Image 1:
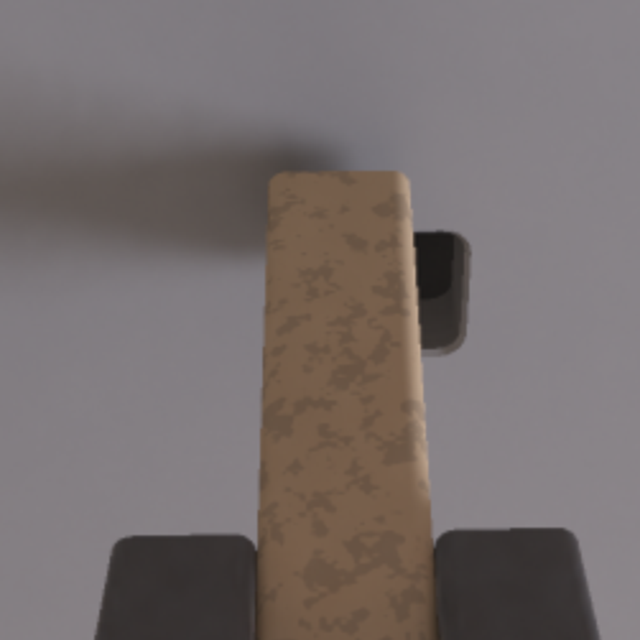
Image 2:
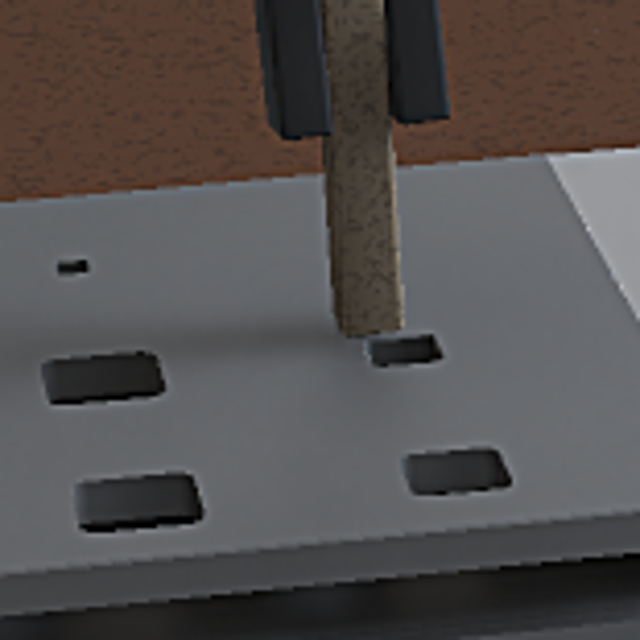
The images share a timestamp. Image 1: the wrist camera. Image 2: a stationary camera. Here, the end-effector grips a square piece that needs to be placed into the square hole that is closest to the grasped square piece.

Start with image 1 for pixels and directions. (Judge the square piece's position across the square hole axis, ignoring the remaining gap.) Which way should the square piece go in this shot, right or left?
It should go right.

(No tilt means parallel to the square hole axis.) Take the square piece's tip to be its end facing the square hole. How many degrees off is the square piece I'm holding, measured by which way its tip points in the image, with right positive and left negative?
3°

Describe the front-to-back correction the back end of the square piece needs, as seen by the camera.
Leaning toward the camera

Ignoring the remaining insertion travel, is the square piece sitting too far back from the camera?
No.

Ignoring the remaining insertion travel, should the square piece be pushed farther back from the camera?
Yes.
